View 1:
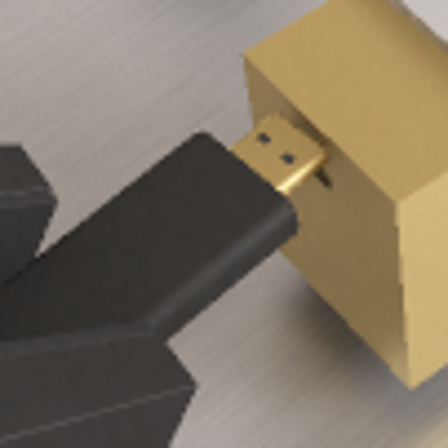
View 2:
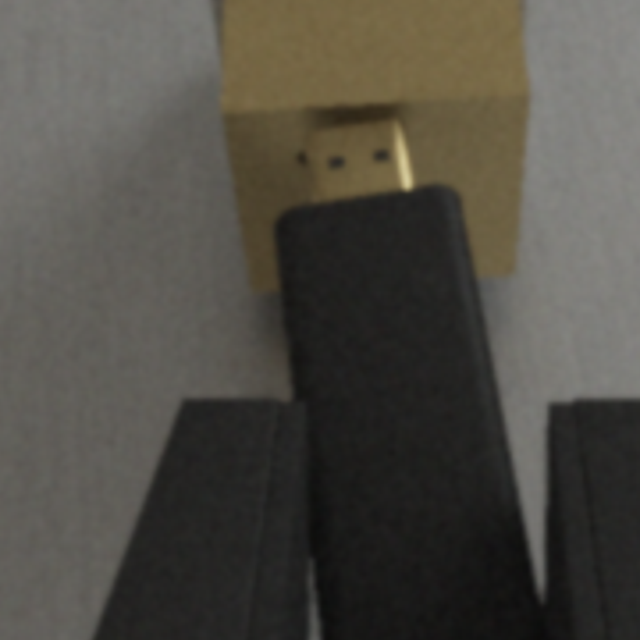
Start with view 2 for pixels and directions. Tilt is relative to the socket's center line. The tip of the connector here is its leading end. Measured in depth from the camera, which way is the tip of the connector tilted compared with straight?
Toward the camera
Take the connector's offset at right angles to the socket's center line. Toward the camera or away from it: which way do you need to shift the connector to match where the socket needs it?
Away
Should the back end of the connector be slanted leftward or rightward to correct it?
It should be slanted leftward.
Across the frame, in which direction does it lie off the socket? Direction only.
right
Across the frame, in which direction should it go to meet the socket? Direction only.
left
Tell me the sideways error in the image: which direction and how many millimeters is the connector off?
Right, 1 mm
